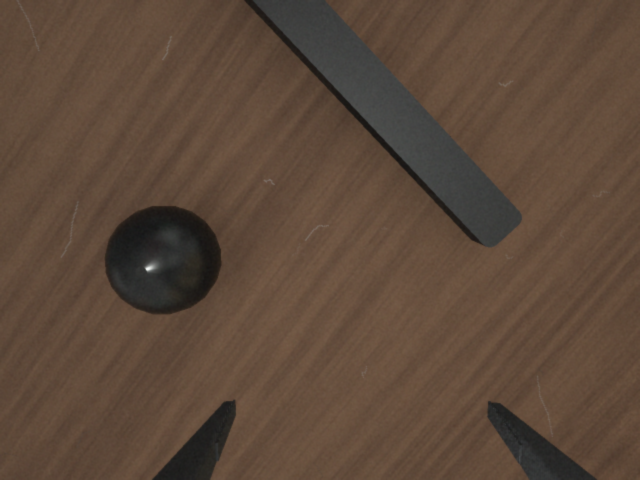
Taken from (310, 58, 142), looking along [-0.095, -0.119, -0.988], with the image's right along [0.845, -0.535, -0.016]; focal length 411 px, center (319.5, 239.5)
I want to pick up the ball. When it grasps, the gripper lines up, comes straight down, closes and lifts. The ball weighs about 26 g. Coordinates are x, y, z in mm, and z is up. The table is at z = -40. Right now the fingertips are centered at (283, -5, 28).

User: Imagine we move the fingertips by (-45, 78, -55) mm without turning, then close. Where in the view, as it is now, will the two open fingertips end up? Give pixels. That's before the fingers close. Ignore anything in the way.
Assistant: (73, 241) and (251, 241)

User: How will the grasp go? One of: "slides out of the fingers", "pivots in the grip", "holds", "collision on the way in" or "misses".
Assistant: holds
